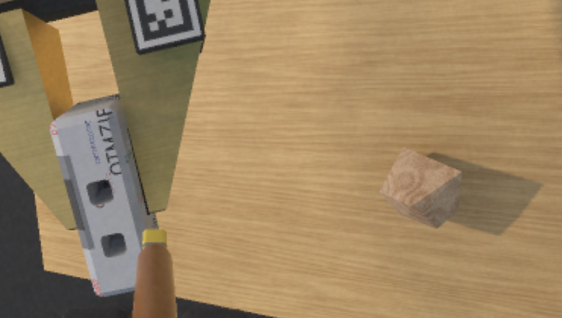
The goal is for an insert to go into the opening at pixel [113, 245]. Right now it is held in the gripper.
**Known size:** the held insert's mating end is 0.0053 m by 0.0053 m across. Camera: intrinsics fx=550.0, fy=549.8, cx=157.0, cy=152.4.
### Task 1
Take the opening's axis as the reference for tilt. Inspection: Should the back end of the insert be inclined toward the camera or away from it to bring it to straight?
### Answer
The back end should be inclined 3° away from the camera.

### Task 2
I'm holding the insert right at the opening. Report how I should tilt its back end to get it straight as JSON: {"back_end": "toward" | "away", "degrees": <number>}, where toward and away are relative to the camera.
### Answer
{"back_end": "away", "degrees": 3}

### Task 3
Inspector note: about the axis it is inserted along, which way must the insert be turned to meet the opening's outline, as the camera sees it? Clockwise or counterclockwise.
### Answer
counterclockwise

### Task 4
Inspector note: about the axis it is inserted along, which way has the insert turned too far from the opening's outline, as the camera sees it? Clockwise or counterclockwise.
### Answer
clockwise

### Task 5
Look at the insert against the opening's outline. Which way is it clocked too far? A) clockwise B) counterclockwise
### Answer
A

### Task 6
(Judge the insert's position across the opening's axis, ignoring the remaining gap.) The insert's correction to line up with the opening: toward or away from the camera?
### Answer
Away

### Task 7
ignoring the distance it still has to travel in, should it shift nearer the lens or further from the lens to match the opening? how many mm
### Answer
further from the lens, 5.9 mm

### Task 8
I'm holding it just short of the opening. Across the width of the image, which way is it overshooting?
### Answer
To the right.

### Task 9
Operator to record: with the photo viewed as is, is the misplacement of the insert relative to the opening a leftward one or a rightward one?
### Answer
Rightward

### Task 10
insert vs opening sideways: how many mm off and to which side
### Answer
9.3 mm, right
